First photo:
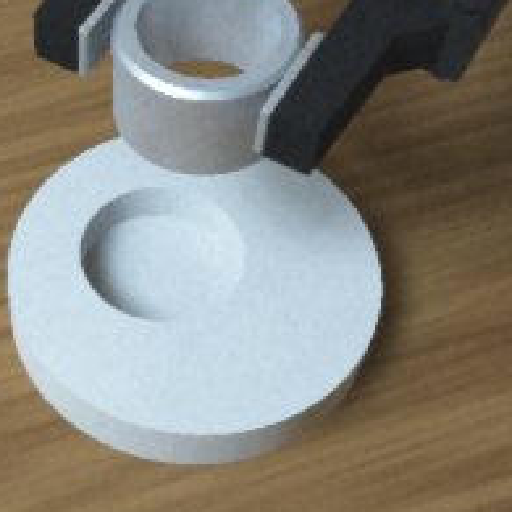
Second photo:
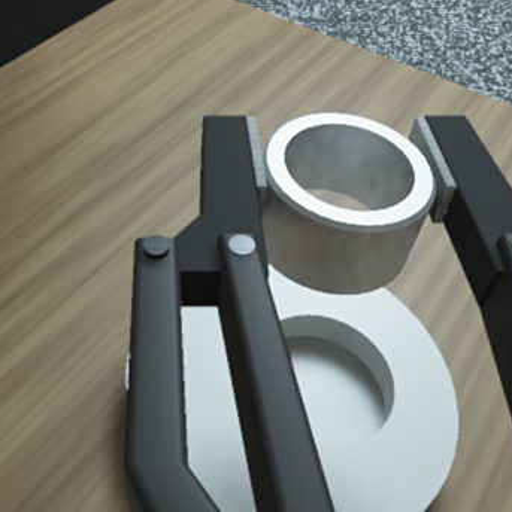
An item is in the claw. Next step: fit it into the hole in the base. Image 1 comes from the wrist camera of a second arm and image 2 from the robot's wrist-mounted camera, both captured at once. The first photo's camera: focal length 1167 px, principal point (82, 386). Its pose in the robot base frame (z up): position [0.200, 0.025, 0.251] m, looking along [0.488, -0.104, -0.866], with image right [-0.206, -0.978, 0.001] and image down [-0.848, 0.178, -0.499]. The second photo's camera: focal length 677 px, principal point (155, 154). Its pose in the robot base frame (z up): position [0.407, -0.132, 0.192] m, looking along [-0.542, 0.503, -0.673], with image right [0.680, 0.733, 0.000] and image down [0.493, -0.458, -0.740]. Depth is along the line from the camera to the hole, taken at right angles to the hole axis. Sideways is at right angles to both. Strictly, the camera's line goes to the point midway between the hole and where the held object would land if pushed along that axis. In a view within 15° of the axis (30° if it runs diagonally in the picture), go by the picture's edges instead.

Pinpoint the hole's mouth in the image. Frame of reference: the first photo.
(162, 252)
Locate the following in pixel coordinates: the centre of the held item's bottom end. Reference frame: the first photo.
(201, 107)
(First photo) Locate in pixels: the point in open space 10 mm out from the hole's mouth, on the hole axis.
(164, 227)
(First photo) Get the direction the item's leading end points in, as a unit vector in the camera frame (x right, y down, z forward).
[0.03, 0.51, 0.86]
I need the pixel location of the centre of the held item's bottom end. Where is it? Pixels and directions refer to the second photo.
(327, 231)
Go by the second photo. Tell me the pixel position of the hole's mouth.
(320, 375)
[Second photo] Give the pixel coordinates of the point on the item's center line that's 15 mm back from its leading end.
(342, 184)
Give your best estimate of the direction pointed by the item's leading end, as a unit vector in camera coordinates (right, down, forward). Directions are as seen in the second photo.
[-0.04, 0.74, 0.67]
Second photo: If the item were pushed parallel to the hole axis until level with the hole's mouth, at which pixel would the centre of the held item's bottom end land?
(293, 364)
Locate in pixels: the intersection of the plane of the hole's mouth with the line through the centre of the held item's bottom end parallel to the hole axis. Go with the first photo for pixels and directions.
(180, 274)
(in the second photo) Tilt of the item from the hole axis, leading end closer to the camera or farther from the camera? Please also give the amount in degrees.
1° closer
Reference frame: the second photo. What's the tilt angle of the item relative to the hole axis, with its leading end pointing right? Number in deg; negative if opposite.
-2
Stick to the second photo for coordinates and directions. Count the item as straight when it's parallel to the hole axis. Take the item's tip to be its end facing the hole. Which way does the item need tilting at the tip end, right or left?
Right
